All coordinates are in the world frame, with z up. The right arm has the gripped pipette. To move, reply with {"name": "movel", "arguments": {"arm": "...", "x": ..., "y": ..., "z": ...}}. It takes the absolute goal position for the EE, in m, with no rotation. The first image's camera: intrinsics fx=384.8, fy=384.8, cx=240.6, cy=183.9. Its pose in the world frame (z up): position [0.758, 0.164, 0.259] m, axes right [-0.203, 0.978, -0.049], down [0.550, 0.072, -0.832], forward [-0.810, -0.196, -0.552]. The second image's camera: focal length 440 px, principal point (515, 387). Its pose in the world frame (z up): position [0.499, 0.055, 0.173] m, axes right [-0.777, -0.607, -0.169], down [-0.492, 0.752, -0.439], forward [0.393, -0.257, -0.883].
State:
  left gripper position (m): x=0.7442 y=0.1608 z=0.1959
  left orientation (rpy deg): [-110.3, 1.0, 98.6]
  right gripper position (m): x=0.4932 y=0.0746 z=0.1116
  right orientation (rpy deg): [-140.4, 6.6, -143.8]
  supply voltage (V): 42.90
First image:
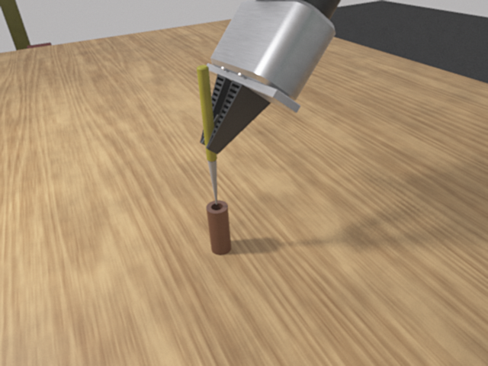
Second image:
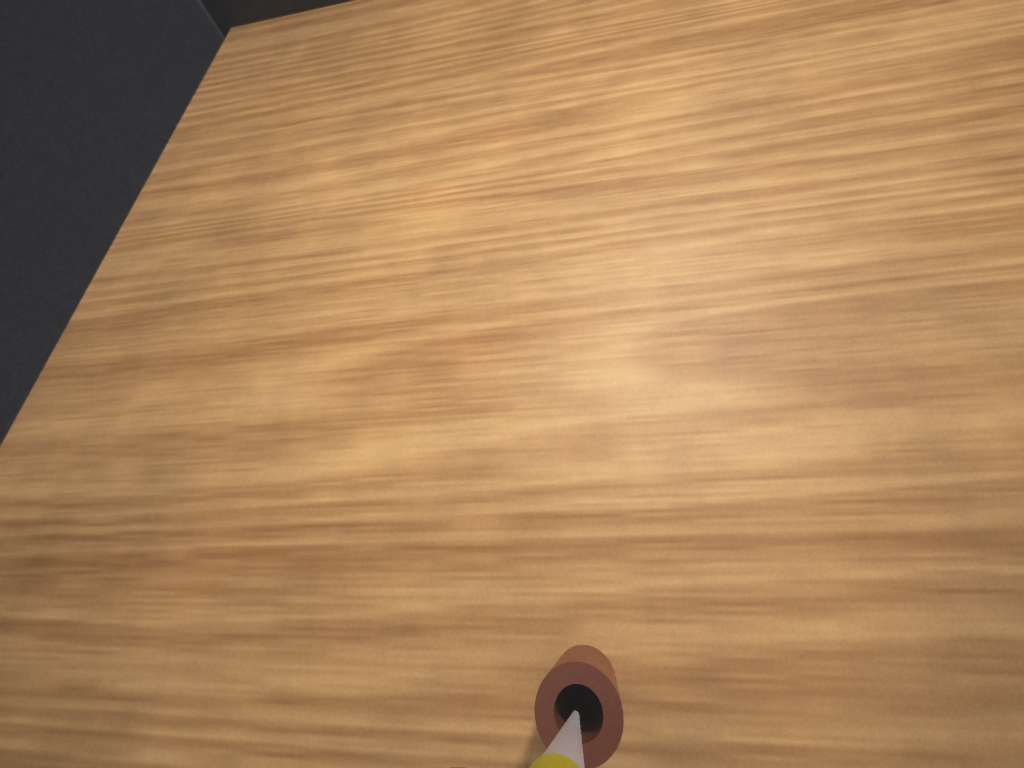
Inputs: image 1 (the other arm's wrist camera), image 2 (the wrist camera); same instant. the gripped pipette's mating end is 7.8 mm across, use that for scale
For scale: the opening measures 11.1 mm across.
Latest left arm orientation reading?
[-110.3, 1.0, 98.6]
